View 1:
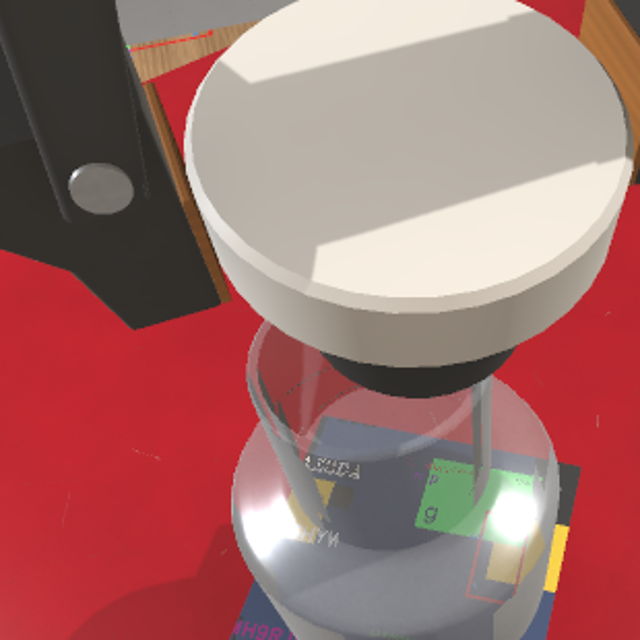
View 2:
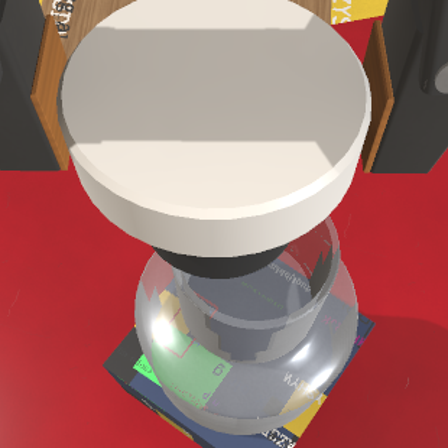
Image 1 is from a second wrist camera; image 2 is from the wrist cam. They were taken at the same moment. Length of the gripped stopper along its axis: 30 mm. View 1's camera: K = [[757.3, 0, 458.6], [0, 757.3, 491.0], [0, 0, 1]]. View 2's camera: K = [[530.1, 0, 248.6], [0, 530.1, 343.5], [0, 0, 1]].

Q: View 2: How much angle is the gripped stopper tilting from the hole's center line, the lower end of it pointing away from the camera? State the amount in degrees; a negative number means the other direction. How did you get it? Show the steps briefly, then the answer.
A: If it were straight, the gripped stopper would be seen about 30° from end-on
It's seen about 37° from end-on
Its back end leans 37 - 30 = 7° away from the camera, so its lower end points toward the camera
Answer: -7
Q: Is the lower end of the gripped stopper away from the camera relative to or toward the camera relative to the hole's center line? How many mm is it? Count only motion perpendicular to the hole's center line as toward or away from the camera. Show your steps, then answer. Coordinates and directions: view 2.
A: View 2: lower end at [219, 211], hole at [255, 247]
View 1: lower end at [417, 302], hole at [368, 355]
Let g be the gap along the axis, d the offset away from view 2's camera, and s the offset to the right in view 2
s ≈ -7.9 mm
In view 2 it looks 5.9 mm out along the axis: 0.45 g + 0.89 d + 0.07 s = 5.9
In view 1 it looks 5.9 mm out along the axis: 0.65 g - 0.76 d - 0.07 s = 5.9
Solving: g = 10.5 mm, d = 1.9 mm
Answer: Away, 1.9 mm
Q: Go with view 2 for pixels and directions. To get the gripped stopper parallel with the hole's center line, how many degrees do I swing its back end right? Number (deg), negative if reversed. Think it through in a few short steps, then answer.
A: Lower end at [219, 211]
20 mm back along its center line: [217, 135]
If it were straight, that would be at [219, 147]
The difference has a component of 3.1 px left
At about 6.13 px/mm, that's 3.1 / 6.13 = 0.5 mm
Its back end leans asin(0.5 / 20) = 1° that way, so its lower end points right
Answer: 1
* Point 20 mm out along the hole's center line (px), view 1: [347, 254]
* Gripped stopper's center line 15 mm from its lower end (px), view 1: [414, 224]
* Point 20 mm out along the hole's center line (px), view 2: [262, 197]
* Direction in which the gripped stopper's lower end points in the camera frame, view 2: [-0.03, 0.39, 0.92]
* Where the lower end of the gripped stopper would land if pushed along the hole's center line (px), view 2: [219, 236]
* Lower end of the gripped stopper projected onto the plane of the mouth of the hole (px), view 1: [422, 351]
